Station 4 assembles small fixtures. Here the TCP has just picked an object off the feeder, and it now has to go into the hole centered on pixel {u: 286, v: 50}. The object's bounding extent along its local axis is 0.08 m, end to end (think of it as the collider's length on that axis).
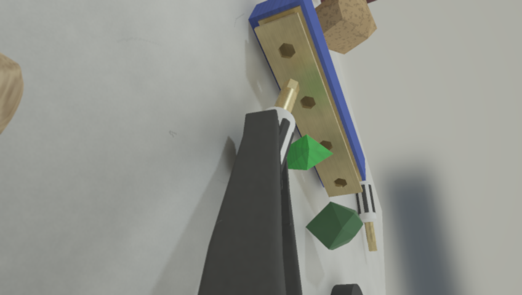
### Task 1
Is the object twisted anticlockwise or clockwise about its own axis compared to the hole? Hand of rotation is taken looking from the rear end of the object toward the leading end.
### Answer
Clockwise
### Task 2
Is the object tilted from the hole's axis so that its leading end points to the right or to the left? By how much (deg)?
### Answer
5 deg right
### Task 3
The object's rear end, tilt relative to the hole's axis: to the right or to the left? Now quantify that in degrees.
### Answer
5 deg left
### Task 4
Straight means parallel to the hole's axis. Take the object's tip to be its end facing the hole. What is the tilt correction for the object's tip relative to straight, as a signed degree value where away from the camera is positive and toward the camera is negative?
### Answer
+3°
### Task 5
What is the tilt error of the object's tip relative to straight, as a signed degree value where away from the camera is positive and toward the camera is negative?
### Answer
-3°
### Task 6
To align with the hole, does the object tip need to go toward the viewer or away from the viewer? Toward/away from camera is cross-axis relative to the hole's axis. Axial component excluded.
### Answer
Toward
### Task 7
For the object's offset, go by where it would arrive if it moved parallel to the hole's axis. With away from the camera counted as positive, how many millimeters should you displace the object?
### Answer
-13.6 mm
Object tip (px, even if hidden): (291, 85)
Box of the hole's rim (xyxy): [278, 43, 295, 58]
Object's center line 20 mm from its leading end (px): (284, 104)
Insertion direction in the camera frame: [0.18, -0.64, 0.75]
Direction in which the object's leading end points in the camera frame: [0.27, -0.66, 0.70]
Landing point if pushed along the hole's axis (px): (294, 73)
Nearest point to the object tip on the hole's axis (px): (283, 61)
